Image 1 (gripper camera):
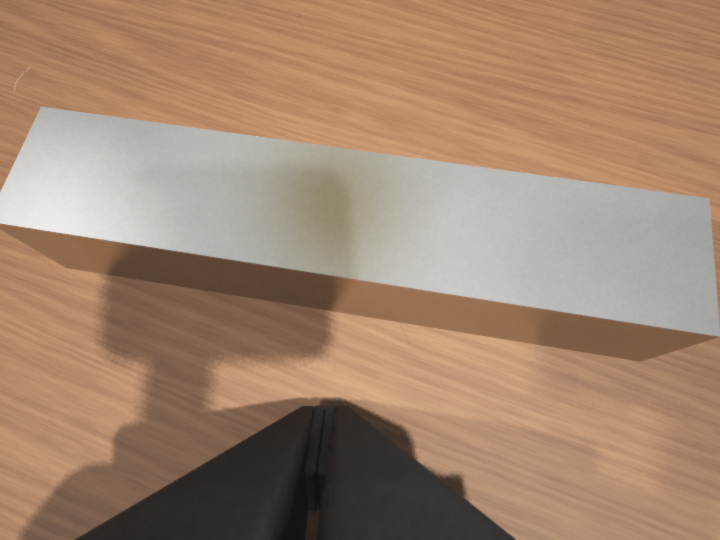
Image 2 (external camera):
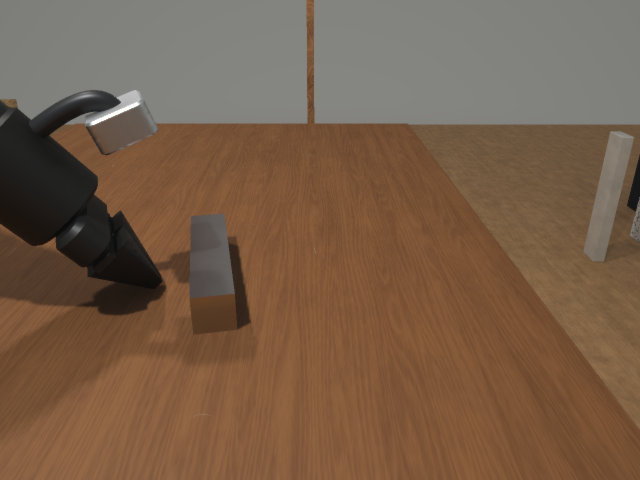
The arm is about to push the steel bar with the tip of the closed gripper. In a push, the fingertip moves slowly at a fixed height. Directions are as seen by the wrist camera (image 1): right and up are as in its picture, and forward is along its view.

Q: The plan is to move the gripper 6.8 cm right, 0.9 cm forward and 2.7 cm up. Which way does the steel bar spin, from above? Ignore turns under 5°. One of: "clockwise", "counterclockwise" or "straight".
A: counterclockwise
